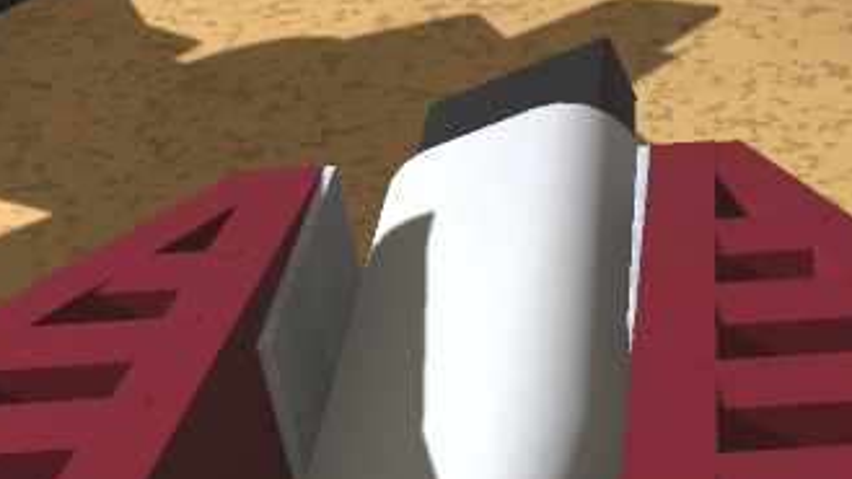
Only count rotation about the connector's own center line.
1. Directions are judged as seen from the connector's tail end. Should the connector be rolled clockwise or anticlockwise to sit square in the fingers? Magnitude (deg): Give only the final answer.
18° clockwise

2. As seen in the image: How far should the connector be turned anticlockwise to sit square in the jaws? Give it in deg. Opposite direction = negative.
-18

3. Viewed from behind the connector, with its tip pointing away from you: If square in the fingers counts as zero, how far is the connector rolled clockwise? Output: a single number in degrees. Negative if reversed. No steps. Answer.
-18

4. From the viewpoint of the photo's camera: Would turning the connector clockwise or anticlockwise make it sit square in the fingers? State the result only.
Clockwise
